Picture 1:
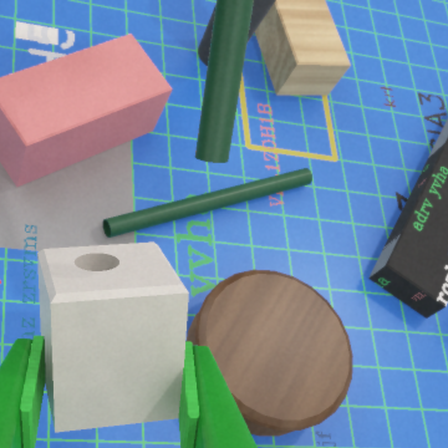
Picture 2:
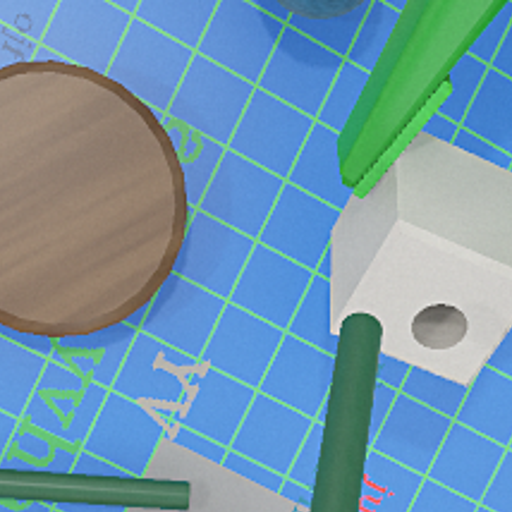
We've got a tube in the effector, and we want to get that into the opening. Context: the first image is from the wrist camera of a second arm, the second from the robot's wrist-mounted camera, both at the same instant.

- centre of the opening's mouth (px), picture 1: (97,261)
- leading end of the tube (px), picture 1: (211,159)
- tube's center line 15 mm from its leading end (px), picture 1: (224,73)
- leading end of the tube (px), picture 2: (361,329)
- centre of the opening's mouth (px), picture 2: (439,327)
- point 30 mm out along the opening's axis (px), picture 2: (447,450)
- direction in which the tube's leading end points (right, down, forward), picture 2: [0.10, -0.75, 0.66]
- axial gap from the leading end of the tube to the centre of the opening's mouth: 24 mm
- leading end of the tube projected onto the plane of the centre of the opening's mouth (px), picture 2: (361,235)
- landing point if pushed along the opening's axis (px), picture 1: (202,275)
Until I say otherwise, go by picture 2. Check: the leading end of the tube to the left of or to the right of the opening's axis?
left
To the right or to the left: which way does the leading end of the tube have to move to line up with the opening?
right
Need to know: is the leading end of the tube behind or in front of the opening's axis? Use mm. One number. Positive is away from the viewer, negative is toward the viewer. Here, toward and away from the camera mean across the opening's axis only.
-18
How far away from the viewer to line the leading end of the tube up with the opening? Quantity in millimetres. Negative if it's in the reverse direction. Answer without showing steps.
+18
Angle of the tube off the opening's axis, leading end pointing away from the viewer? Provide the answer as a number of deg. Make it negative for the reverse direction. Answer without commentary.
+1
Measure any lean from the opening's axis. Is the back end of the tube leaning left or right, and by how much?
Left, 5°
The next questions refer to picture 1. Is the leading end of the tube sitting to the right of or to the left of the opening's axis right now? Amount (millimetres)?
22 mm right
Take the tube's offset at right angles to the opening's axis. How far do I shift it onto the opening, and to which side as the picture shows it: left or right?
22 mm to the left
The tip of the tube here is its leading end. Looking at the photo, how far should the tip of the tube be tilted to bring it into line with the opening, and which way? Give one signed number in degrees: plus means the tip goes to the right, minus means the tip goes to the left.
4°
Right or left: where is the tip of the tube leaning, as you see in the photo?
left
